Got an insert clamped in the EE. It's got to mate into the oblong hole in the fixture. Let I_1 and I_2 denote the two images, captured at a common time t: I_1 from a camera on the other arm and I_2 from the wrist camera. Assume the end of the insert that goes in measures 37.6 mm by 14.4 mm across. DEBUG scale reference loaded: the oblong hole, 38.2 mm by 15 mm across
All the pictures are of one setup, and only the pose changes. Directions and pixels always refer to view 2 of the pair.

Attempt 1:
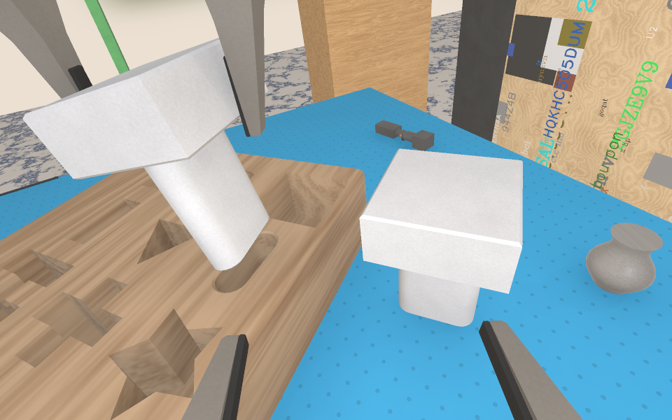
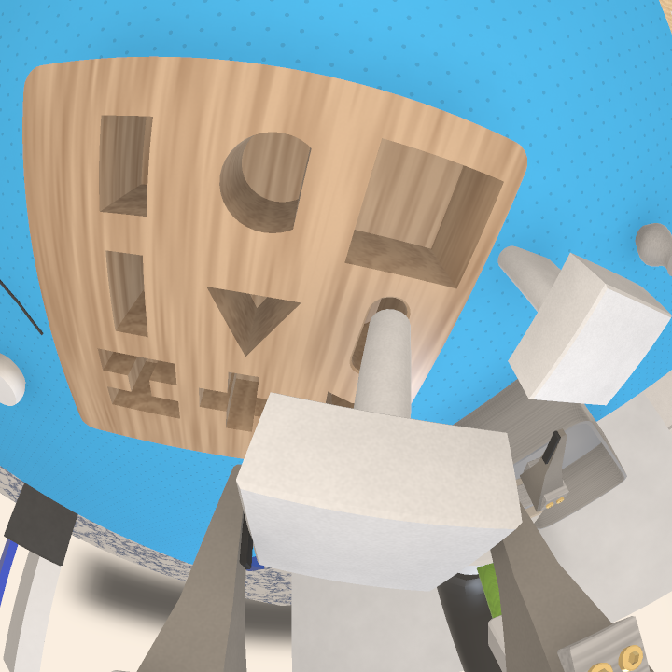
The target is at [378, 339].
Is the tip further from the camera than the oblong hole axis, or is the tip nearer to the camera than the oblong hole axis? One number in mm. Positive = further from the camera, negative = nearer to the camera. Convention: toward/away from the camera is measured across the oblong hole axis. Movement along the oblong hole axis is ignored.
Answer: -2.0
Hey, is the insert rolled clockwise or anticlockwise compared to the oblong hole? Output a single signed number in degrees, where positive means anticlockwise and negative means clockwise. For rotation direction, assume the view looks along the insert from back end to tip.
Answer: 8
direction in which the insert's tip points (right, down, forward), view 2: [0.16, -0.59, 0.79]

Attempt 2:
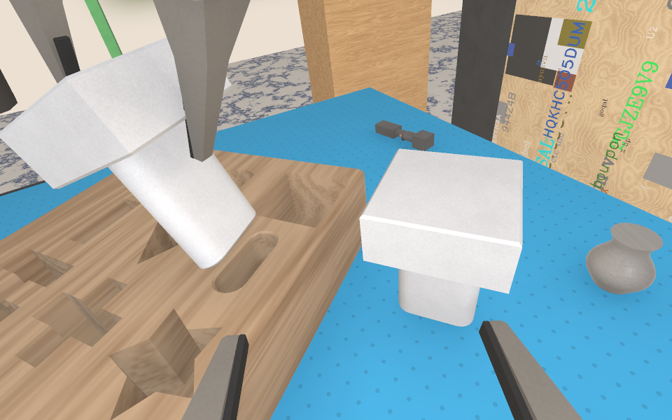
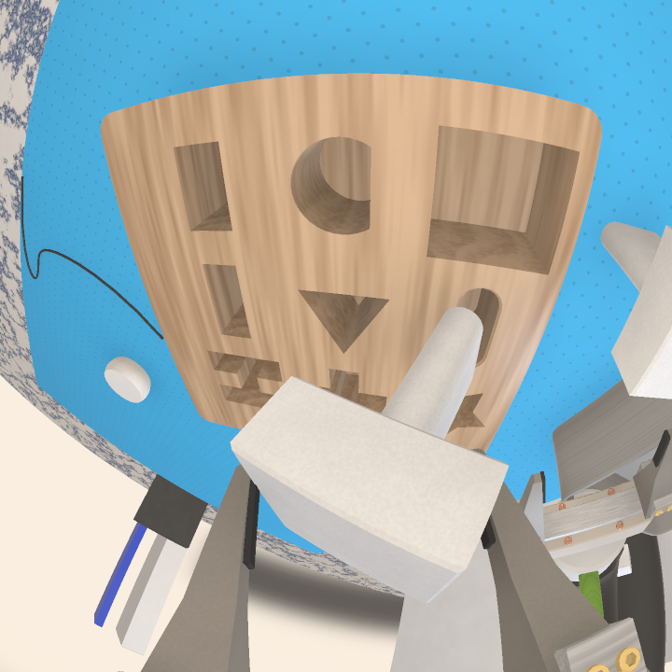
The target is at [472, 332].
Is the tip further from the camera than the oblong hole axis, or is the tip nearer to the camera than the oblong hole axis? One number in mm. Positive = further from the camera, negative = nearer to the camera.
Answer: -1.9
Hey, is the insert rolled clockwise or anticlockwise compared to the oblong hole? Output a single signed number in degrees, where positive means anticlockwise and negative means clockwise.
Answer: 4
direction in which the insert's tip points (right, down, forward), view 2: [0.54, -0.60, 0.59]

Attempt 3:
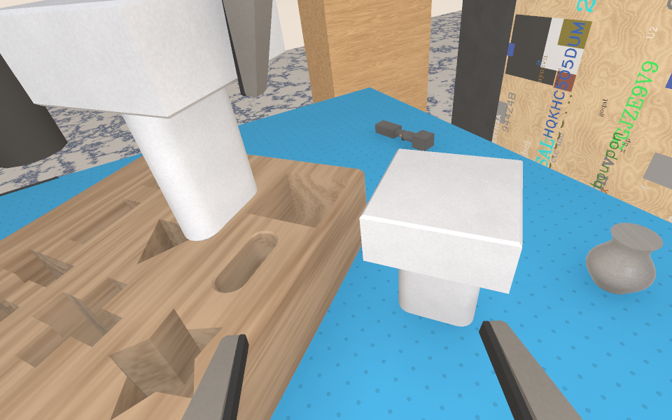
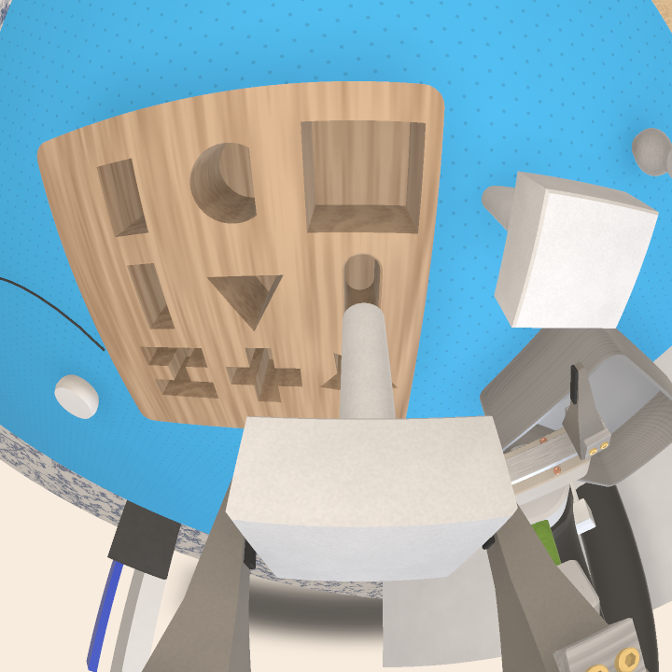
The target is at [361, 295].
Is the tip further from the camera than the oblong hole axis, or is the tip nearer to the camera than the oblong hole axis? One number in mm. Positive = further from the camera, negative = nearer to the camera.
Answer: 2.2
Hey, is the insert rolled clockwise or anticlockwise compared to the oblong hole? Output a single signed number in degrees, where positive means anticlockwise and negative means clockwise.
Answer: 0
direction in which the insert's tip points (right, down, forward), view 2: [0.03, -0.64, 0.77]

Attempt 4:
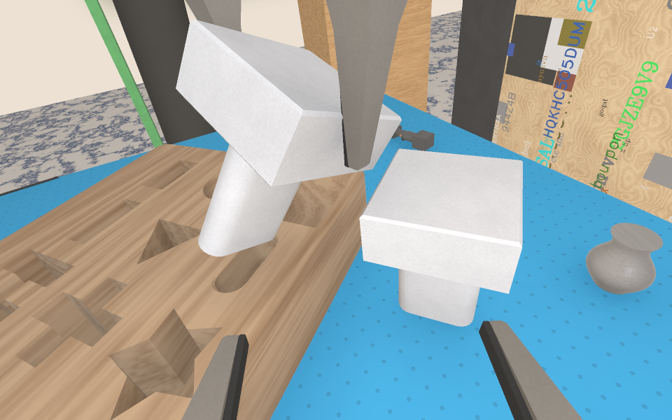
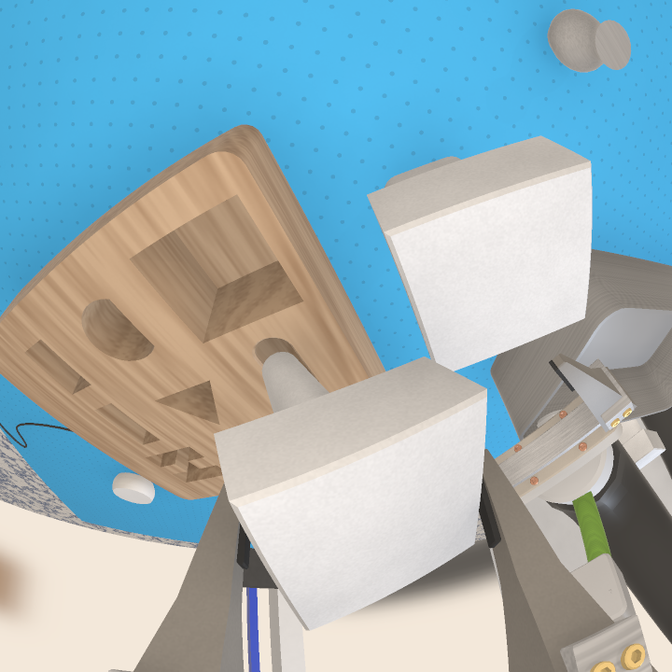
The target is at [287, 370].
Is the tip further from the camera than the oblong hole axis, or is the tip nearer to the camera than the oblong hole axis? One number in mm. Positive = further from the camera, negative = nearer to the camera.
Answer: 0.1
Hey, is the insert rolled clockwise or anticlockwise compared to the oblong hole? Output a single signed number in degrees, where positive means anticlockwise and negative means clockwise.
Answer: -19
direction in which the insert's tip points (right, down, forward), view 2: [-0.39, -0.26, 0.88]

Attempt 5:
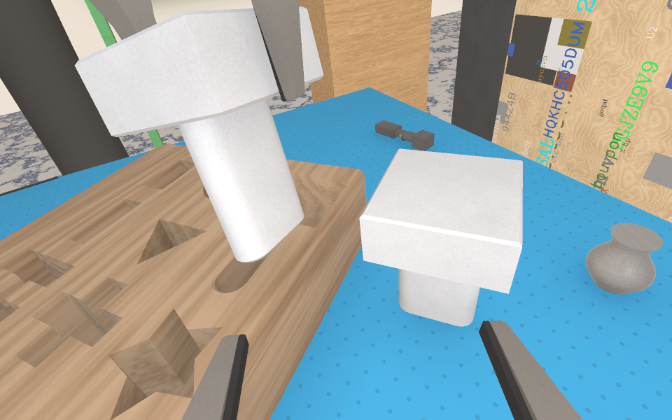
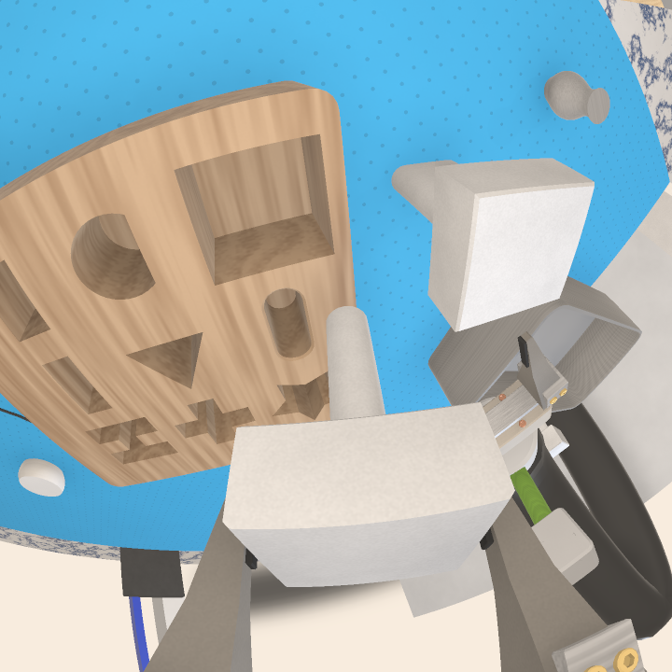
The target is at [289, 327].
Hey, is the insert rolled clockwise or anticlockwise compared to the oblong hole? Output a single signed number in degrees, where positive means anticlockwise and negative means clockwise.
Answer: -2
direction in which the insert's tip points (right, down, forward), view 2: [-0.05, -0.61, 0.79]

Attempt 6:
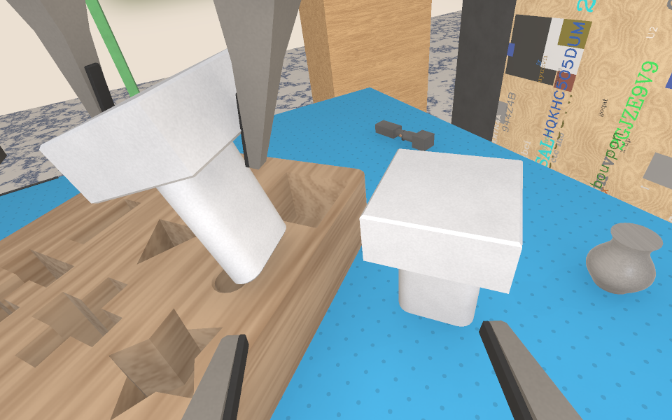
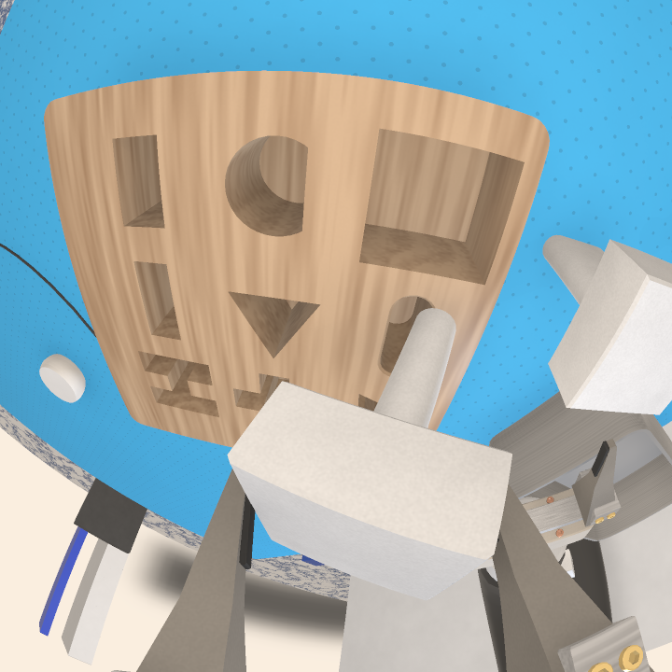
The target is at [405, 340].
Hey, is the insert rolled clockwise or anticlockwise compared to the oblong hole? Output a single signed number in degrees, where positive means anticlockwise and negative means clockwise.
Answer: 6
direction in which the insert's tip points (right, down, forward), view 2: [0.41, -0.59, 0.69]
